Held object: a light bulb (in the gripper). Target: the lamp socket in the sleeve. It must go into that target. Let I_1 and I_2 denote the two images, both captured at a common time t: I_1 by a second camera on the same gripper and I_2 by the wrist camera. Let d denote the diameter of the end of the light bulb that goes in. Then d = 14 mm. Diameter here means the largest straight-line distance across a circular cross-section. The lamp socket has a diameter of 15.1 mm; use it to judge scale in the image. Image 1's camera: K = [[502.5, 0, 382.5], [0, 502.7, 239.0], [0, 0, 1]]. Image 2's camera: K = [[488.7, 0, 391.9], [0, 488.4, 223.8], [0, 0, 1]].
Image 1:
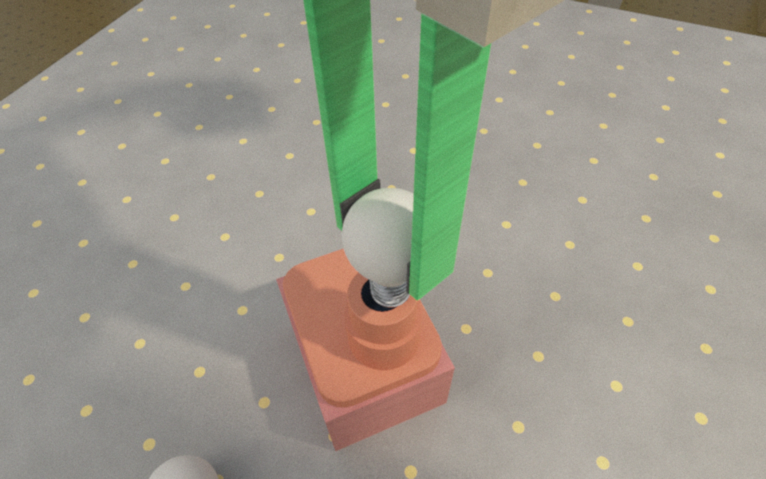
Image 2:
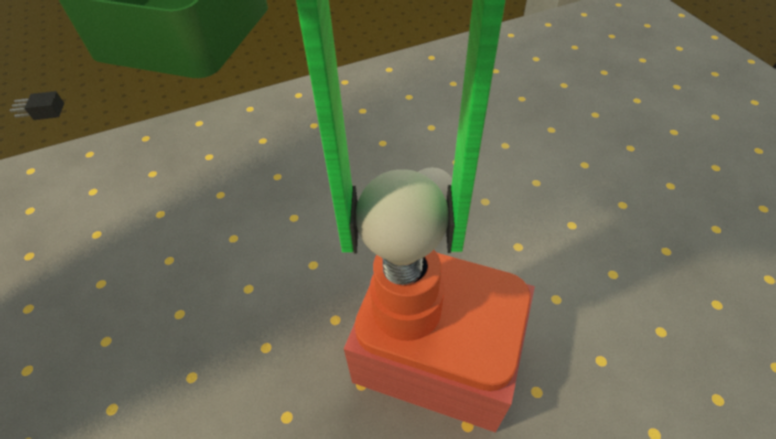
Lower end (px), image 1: x=390, y=290
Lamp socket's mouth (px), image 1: x=382, y=292
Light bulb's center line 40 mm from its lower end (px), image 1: x=389, y=216
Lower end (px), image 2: x=402, y=269
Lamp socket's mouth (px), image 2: x=407, y=265
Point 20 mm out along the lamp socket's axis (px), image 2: x=407, y=233
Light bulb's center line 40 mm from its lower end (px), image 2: x=401, y=196
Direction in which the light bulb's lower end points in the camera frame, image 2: [0.02, 0.60, 0.80]
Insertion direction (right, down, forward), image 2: [0.02, 0.60, 0.80]
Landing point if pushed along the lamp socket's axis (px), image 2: x=402, y=270
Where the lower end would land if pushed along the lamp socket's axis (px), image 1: x=390, y=292
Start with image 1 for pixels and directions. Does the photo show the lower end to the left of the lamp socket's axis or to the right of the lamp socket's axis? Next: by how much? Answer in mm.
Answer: Right, 3 mm
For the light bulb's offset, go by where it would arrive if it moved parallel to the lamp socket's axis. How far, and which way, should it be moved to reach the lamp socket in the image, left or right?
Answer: 3 mm left
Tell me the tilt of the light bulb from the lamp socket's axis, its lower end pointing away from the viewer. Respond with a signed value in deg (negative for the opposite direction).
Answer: 0.0
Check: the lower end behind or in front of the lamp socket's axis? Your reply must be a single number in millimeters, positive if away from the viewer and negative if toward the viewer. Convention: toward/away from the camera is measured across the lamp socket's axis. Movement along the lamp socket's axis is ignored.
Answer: 0
